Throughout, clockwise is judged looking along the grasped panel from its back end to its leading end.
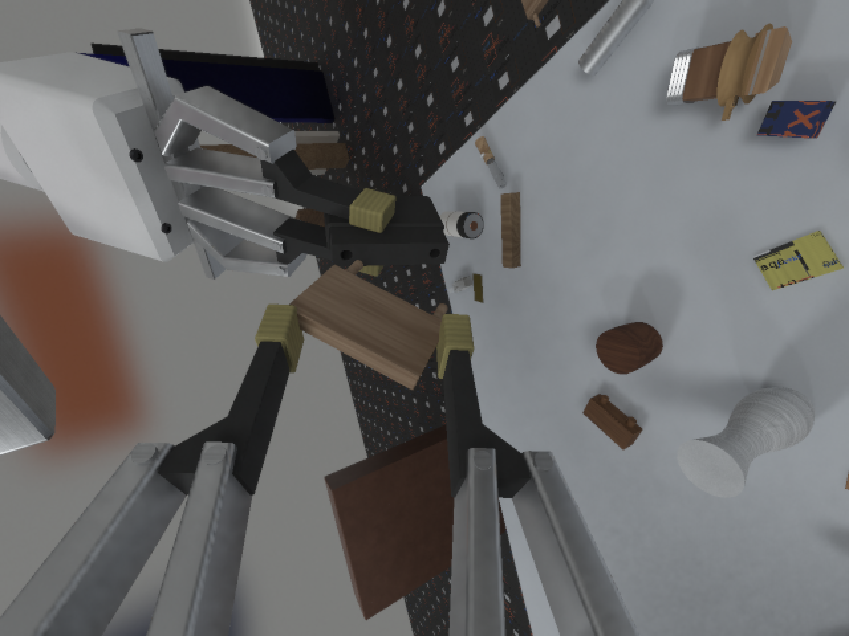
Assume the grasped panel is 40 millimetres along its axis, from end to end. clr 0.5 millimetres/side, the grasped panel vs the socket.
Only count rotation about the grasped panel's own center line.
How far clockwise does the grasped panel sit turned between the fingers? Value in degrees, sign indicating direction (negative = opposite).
11
